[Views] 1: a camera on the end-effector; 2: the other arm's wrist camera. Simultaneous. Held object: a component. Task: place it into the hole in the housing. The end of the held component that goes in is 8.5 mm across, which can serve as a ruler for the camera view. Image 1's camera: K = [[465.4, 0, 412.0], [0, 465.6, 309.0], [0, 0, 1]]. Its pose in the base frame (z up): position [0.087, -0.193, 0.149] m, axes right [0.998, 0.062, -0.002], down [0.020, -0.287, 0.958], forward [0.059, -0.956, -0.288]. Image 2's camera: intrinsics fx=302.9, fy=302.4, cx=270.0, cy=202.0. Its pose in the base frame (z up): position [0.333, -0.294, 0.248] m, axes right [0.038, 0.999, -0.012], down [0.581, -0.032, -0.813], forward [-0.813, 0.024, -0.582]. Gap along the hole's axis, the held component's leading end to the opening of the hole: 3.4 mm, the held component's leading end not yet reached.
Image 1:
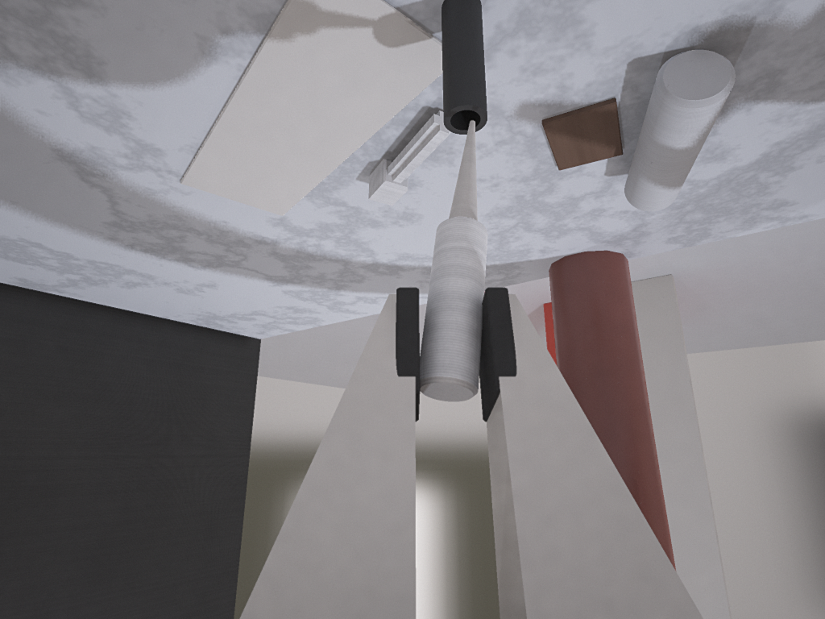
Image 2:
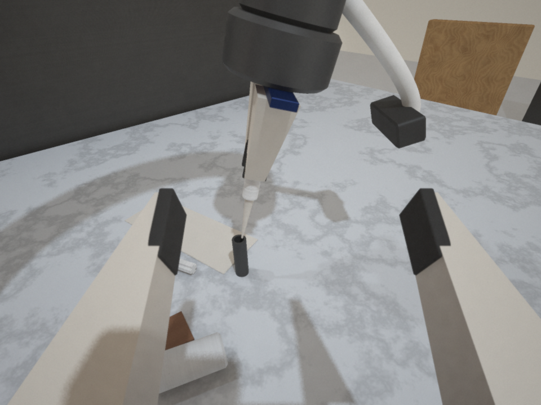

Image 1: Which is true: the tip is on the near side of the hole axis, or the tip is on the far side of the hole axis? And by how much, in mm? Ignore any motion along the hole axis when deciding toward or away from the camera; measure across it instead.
2.9 mm to the near side
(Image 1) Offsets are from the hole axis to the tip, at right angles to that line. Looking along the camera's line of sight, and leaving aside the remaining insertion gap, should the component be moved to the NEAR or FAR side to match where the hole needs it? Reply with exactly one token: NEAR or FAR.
FAR
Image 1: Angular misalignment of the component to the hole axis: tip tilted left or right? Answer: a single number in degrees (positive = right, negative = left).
5
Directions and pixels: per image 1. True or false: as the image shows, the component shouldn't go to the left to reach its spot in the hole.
False
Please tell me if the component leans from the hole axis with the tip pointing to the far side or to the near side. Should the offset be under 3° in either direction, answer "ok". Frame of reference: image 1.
far side
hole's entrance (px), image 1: (465, 120)
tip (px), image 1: (472, 122)
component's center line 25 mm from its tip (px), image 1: (466, 180)
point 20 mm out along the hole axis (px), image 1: (467, 174)
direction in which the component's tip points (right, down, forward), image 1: [0.13, -0.86, 0.49]
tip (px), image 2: (242, 237)
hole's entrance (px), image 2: (238, 239)
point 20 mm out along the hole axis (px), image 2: (237, 223)
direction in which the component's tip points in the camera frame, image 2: [-0.20, 0.87, 0.45]
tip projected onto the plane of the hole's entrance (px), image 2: (242, 240)
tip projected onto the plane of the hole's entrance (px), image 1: (472, 113)
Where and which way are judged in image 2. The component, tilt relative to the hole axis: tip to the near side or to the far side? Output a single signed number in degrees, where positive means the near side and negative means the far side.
7
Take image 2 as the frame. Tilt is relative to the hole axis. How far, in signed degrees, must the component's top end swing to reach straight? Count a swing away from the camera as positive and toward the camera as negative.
-7°
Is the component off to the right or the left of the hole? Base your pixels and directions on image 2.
It's off to the right.
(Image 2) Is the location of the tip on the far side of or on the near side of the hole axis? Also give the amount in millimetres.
1.9 mm to the near side
